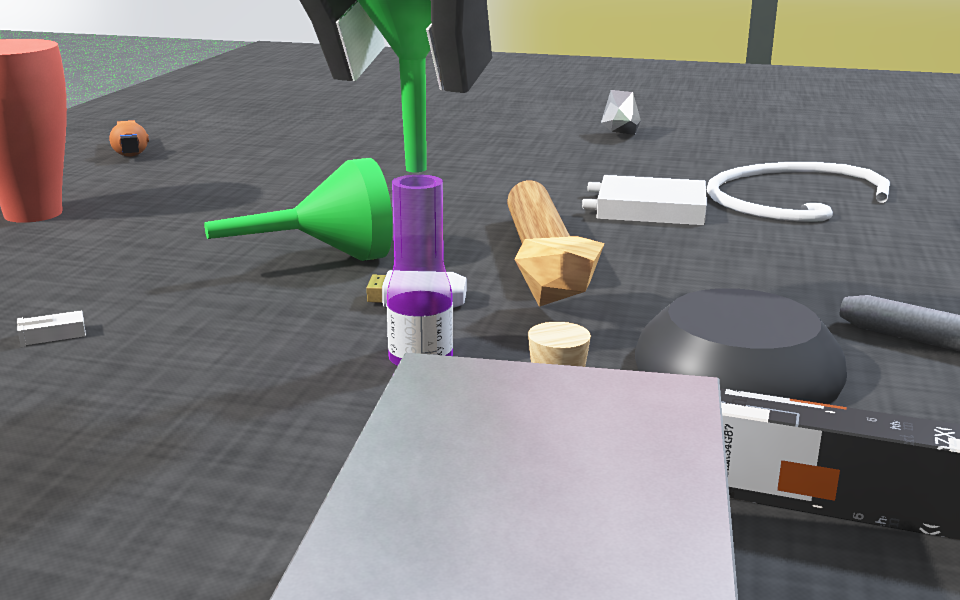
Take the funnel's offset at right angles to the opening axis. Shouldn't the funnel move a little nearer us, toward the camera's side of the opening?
Yes
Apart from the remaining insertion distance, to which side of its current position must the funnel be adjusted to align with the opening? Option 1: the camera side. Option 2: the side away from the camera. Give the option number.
1
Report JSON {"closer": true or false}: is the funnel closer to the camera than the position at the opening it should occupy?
{"closer": false}
